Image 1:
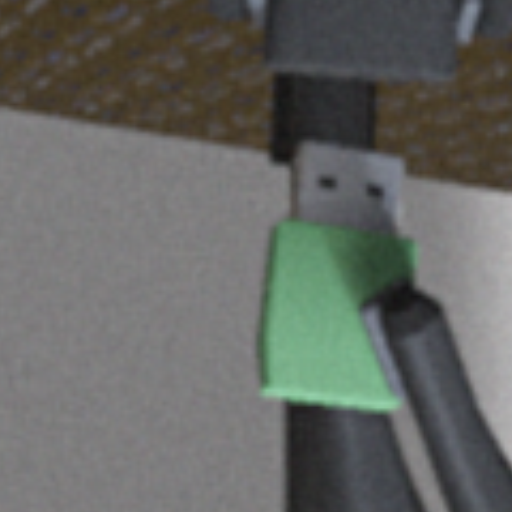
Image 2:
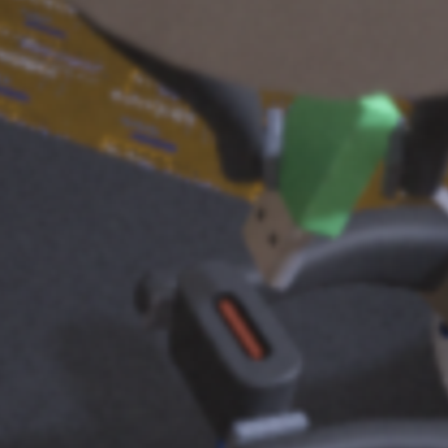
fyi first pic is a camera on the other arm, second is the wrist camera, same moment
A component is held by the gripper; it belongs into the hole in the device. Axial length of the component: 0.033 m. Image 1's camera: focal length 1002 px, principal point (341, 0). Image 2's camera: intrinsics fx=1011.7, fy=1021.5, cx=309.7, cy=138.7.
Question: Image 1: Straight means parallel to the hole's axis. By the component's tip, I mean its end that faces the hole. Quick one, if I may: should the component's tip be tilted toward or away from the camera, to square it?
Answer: Toward

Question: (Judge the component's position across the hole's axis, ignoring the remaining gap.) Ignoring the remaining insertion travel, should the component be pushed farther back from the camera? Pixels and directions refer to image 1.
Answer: Yes.

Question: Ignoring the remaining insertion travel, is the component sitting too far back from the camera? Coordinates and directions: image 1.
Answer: No.

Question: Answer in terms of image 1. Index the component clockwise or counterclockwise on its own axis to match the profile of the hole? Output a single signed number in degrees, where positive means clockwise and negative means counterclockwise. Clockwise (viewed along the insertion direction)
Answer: -14

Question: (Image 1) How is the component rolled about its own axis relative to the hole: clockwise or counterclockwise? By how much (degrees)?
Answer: 14° clockwise

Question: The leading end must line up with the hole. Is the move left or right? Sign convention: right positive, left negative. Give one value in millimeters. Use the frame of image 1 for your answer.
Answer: 1.9

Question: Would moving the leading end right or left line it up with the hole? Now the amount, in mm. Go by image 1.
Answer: 1.9 mm right

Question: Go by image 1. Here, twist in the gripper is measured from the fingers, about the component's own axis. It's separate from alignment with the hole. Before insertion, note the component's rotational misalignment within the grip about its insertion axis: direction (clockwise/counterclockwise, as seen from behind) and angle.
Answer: Counterclockwise, 24°
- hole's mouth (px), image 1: (368, 74)
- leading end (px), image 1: (350, 154)
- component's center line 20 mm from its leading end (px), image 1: (338, 293)
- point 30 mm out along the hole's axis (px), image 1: (355, 280)
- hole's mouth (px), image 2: (241, 324)
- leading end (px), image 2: (263, 258)
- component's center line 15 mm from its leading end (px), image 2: (305, 182)
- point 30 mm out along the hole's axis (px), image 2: (270, 180)
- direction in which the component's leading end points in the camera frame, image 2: [-0.46, 0.82, 0.33]
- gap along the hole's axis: 12.0 mm
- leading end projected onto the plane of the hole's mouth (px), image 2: (252, 312)
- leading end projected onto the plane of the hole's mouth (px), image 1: (355, 71)

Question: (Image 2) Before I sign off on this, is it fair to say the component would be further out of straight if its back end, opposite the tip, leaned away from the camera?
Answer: Yes
